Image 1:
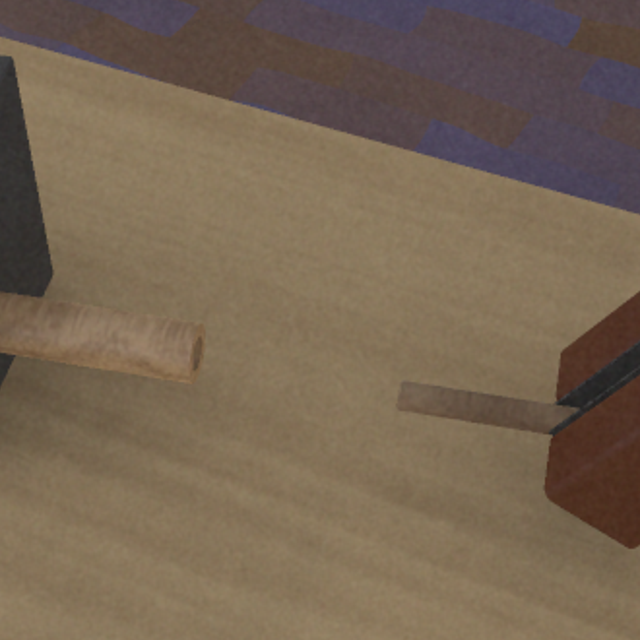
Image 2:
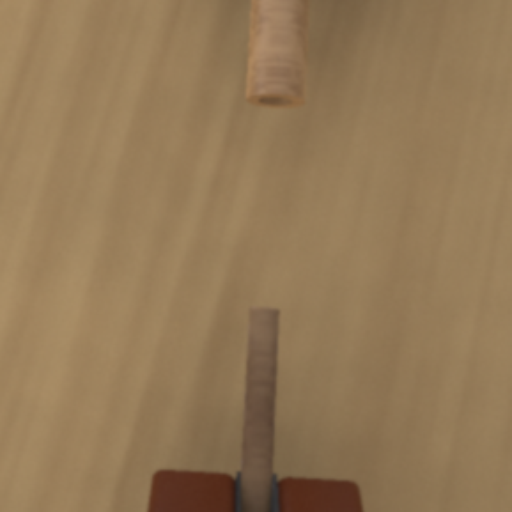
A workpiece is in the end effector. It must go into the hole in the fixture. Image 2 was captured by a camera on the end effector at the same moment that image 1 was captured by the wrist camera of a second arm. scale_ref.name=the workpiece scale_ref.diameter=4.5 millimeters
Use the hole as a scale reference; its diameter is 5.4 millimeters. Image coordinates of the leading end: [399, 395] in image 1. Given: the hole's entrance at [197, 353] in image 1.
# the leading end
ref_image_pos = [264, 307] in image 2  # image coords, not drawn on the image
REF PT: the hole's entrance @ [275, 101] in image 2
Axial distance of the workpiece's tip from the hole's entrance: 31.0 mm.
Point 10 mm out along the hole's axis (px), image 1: [261, 363]
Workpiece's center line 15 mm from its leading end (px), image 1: [500, 411]
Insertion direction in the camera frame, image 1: [-0.97, -0.14, 0.18]
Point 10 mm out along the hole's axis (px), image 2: [272, 165]
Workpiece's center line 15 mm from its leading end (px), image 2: [259, 416]
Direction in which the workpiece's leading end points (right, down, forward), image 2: [0.06, -0.97, 0.24]
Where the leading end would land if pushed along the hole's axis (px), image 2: [274, 104]
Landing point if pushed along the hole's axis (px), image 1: [198, 362]
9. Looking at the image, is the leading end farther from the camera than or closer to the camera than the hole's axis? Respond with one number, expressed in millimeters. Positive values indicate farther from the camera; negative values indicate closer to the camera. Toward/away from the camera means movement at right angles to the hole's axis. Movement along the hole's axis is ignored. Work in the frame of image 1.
1.4
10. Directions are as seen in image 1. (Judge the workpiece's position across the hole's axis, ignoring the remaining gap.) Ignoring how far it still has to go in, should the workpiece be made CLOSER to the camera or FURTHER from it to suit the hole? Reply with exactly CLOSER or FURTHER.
CLOSER
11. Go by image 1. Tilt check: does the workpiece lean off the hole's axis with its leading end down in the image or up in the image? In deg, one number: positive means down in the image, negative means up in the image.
0
